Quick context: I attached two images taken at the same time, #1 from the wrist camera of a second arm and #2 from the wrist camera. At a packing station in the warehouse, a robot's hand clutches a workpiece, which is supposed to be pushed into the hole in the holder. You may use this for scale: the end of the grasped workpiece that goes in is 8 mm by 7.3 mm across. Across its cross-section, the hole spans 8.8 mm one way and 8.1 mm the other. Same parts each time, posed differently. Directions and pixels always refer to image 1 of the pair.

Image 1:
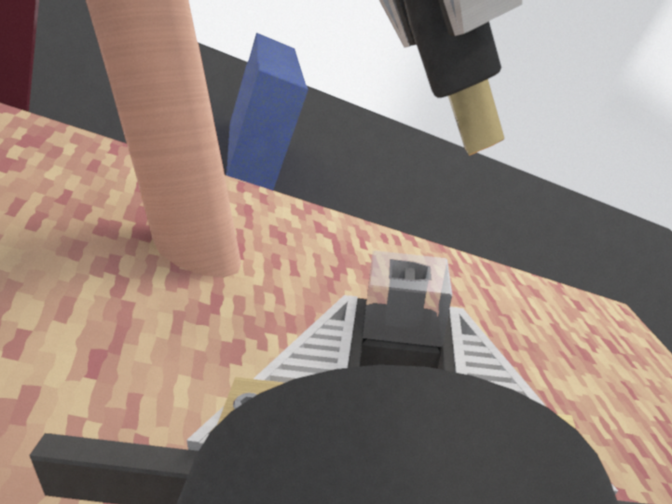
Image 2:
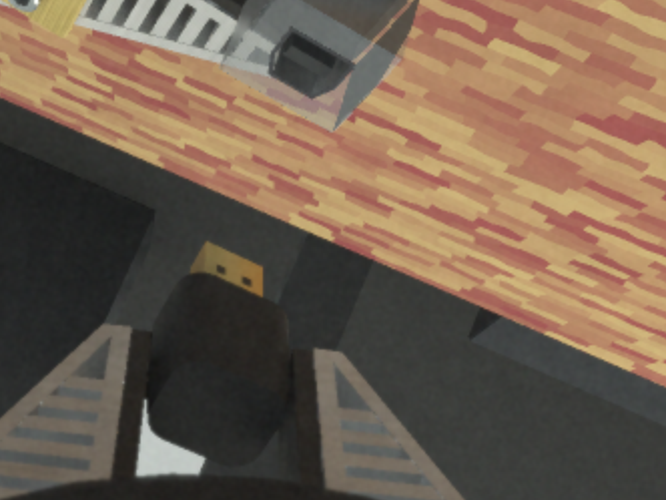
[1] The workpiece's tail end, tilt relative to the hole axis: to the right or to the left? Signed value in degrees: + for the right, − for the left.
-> -28
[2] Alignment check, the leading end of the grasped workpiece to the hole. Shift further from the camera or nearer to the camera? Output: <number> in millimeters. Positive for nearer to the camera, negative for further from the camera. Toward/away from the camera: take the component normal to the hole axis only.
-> 2
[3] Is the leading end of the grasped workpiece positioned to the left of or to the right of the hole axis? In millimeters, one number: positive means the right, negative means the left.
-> 10
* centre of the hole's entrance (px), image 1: [410, 270]
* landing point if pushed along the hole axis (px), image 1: [458, 273]

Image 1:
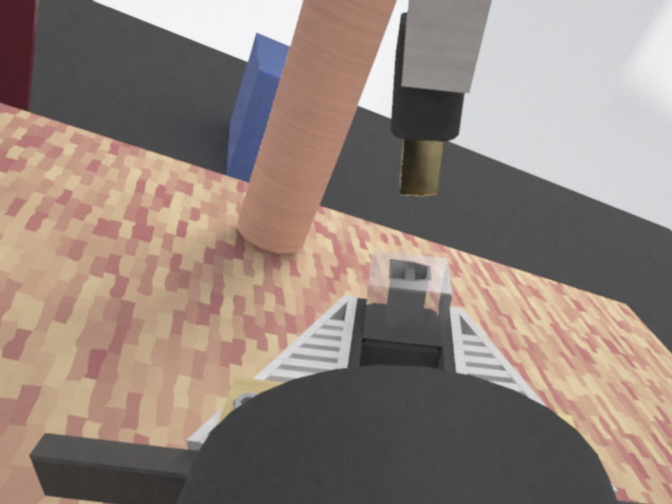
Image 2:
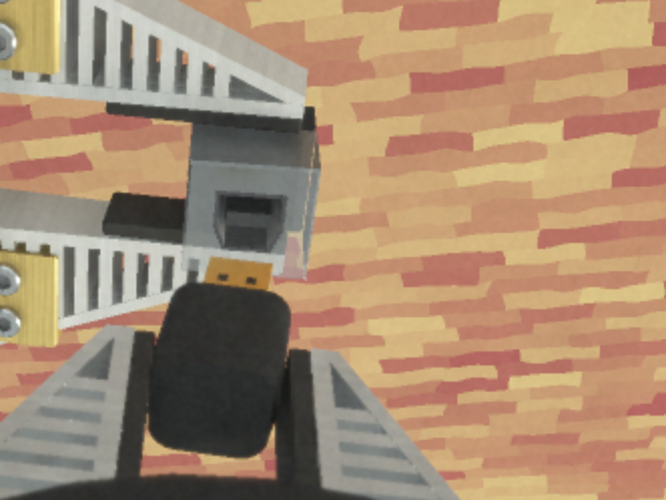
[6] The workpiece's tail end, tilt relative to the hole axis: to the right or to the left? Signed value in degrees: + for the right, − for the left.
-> -3
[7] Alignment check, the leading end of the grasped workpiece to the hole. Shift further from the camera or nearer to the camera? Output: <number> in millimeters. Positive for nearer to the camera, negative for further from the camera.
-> -1
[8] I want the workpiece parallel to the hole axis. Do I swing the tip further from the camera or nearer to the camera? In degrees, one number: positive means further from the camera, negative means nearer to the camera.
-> -6
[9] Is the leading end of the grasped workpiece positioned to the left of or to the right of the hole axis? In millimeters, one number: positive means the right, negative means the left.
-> -1
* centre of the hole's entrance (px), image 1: [410, 270]
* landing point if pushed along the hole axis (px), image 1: [405, 273]

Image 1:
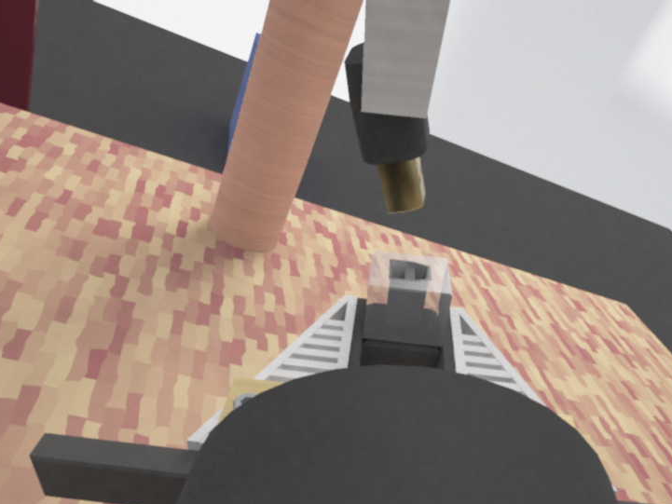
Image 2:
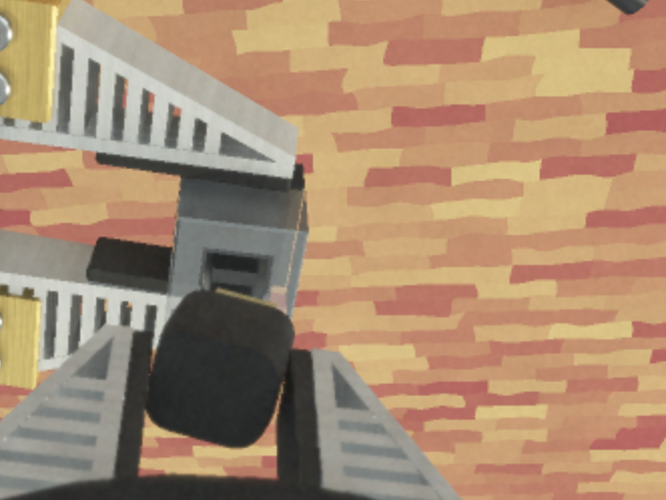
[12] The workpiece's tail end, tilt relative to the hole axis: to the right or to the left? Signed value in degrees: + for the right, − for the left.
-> -16
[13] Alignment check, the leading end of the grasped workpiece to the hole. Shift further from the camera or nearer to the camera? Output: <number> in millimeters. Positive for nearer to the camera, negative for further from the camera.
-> 0
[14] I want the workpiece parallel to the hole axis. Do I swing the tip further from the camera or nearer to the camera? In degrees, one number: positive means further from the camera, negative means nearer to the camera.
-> -10
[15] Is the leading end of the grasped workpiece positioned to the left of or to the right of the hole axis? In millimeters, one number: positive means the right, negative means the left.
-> -3
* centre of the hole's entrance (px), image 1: [410, 270]
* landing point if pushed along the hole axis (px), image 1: [397, 268]

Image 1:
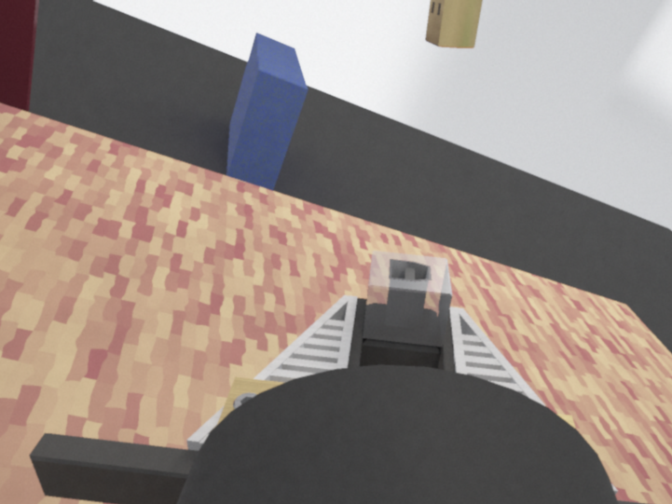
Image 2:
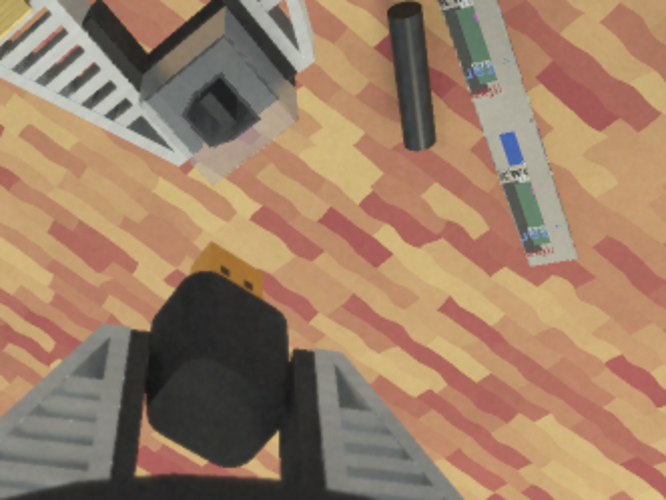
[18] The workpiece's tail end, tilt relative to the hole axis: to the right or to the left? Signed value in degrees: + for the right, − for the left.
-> 0
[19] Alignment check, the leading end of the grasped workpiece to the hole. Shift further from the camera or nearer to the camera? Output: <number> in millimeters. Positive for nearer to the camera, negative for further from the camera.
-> 3
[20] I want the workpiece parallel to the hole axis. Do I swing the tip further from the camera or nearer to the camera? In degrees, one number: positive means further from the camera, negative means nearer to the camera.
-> 0
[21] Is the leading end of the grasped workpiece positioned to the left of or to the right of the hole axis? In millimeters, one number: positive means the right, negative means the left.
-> 1
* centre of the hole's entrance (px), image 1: [410, 270]
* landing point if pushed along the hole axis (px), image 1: [415, 265]

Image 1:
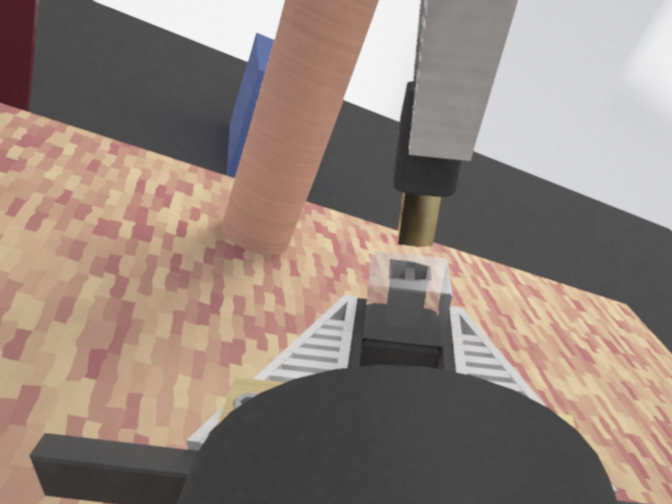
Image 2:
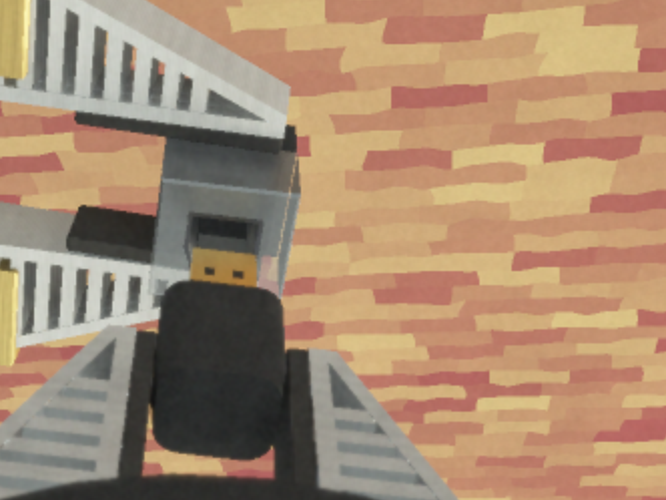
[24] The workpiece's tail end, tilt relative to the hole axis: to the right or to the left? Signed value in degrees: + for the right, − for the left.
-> 0
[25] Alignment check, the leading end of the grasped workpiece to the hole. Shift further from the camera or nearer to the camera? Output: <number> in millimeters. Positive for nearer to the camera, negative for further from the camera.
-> 0
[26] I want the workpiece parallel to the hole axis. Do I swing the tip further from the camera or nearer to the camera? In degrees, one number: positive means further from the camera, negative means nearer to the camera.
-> 0
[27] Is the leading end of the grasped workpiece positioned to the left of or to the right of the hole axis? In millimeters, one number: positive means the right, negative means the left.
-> 0
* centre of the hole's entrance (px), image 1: [410, 270]
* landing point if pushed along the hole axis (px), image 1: [410, 270]
